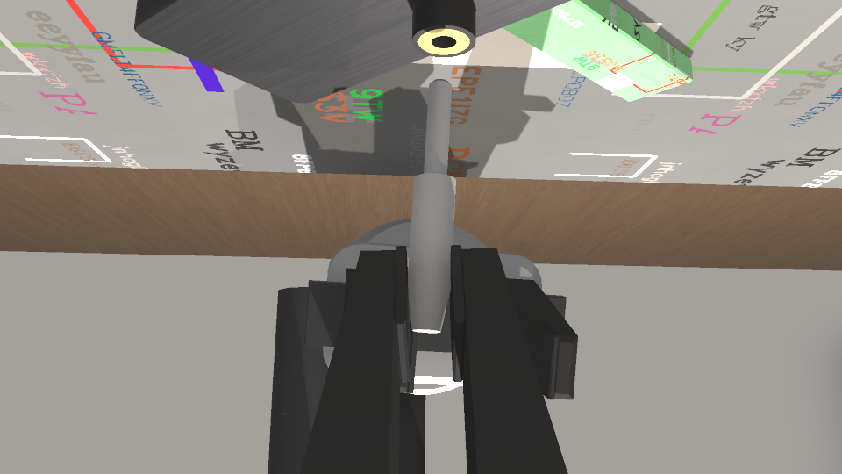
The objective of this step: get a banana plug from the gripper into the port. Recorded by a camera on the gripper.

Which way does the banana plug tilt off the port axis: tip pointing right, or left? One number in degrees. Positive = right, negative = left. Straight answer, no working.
3
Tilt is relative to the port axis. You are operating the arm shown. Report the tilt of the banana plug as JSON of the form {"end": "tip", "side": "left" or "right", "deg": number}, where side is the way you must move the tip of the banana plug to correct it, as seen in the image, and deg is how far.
{"end": "tip", "side": "left", "deg": 3}
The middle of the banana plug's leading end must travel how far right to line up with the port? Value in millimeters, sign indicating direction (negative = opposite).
0.5
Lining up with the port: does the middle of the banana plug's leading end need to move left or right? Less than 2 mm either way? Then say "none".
none
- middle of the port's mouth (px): (443, 42)
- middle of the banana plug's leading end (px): (440, 82)
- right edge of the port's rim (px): (456, 42)
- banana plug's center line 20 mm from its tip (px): (434, 191)
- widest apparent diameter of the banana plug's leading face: 16 px
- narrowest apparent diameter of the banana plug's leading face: 7 px
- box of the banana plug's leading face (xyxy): [432, 78, 448, 86]
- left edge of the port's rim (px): (431, 42)
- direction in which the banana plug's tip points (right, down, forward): [0.06, -0.97, 0.24]
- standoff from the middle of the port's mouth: 7.7 mm
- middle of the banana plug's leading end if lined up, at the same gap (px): (443, 81)
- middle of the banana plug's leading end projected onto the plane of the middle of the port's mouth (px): (440, 42)
